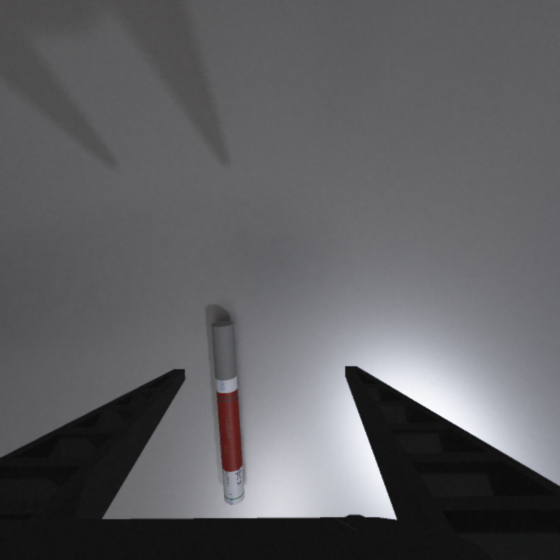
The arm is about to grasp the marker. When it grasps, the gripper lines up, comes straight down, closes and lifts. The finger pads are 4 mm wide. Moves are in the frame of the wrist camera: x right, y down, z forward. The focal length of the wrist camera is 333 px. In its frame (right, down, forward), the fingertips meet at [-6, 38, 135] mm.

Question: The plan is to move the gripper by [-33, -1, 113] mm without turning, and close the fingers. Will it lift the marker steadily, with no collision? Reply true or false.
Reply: true

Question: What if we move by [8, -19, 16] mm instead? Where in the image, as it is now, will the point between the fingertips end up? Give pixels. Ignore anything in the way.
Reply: [285, 321]

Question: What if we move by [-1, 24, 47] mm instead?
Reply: [266, 393]

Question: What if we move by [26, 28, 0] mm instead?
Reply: [328, 441]

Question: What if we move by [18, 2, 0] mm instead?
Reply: [310, 377]

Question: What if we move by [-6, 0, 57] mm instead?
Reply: [258, 345]

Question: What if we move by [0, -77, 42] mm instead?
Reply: [268, 205]

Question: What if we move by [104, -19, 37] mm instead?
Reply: [470, 316]

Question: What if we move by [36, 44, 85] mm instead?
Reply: [325, 403]
